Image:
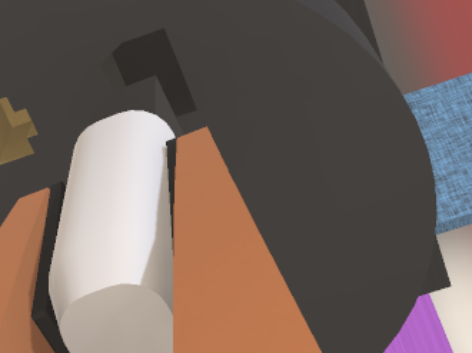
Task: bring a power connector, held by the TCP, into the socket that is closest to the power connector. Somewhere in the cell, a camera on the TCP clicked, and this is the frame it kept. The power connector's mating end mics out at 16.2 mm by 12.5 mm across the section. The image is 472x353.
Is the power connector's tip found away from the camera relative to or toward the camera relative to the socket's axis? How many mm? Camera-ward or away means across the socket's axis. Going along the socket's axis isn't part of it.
Away, 3.3 mm

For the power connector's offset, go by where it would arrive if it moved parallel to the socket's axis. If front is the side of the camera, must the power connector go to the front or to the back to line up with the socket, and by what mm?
To the front, 3.3 mm.

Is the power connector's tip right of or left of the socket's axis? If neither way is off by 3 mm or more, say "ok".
ok

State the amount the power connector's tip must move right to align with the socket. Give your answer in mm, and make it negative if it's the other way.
0.7

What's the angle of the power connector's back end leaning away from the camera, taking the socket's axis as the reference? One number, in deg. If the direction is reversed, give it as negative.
0

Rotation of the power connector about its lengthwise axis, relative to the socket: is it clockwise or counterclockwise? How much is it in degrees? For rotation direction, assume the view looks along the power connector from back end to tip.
Counterclockwise, 3 deg

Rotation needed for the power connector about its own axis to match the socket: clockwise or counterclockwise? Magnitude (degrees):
Clockwise, 3 deg
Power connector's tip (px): (140, 129)
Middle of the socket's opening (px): (146, 81)
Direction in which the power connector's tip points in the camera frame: [-0.02, -0.35, 0.94]
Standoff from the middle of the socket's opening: 11.7 mm
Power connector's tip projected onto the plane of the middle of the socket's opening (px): (141, 98)
